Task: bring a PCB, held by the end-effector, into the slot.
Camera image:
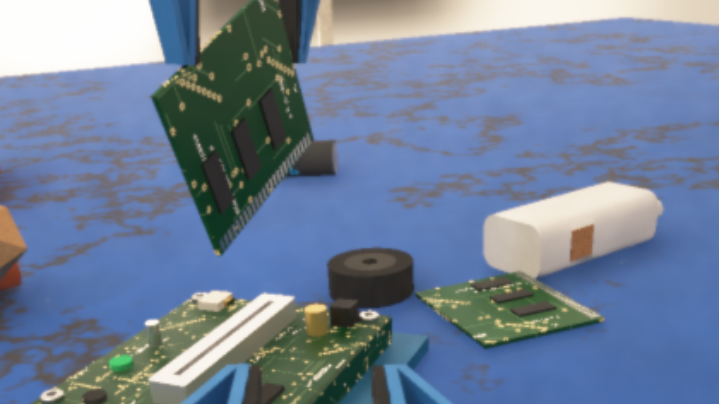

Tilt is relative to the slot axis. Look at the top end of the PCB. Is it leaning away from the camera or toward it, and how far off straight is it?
Toward the camera, 19 degrees
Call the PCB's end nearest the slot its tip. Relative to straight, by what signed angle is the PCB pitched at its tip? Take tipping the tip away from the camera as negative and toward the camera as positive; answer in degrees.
-19°
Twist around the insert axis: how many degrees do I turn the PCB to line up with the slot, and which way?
5°, counterclockwise
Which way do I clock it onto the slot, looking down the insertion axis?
Counterclockwise
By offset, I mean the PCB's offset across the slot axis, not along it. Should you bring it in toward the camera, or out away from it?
In toward the camera
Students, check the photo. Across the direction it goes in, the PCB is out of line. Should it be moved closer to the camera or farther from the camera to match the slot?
Closer
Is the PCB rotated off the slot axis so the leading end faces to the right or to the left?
right
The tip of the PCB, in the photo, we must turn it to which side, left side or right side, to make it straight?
left
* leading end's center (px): (268, 194)
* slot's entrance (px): (228, 334)
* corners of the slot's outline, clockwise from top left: (172, 374), (268, 300), (275, 301), (179, 375)
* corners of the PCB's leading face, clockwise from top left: (308, 141), (313, 141), (222, 255), (217, 254)
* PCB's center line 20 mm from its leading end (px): (247, 130)
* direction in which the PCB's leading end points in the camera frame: [0.22, 0.66, 0.72]
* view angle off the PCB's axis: 57°
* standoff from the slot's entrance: 37.9 mm
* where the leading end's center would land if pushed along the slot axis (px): (281, 321)
